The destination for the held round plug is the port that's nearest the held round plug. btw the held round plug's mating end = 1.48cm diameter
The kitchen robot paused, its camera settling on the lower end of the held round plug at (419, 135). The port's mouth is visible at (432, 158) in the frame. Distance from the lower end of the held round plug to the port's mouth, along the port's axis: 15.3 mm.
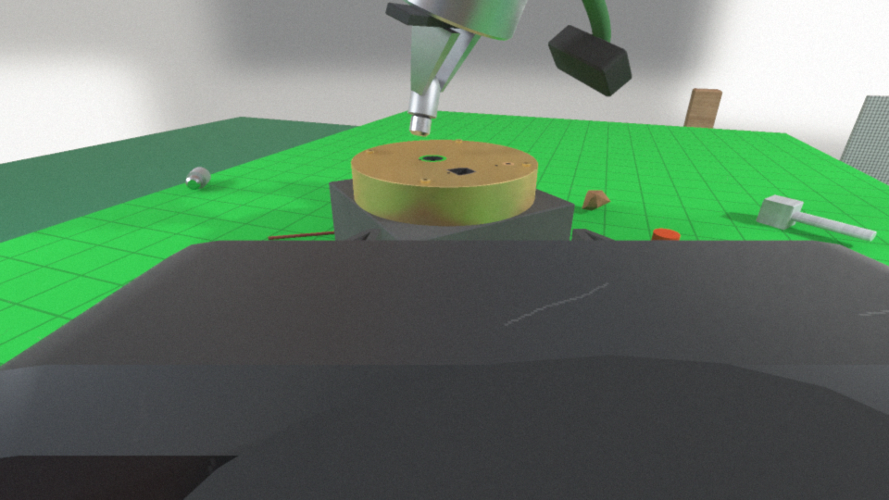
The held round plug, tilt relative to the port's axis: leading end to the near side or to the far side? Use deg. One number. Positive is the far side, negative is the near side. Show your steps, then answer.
If it were straight, the held round plug would be seen about 79° from end-on
It's seen about 95° from end-on
Its back end leans 95 - 79 = 16° to the far side, so its leading end points to the near side
Answer: -16
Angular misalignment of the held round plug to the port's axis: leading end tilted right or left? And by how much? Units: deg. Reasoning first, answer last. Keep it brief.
Leading end at (419, 135)
20 mm back along its center line: (423, 106)
If it were straight, that would be at (418, 106)
The difference has a component of 4.6 px right
At about 1.42 px/mm, that's 4.6 / 1.42 = 3.2 mm
Its back end leans asin(3.2 / 20) = 9° that way, so its leading end points left
Answer: 9° left
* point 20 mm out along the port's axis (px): (432, 130)
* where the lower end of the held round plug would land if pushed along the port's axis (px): (419, 156)
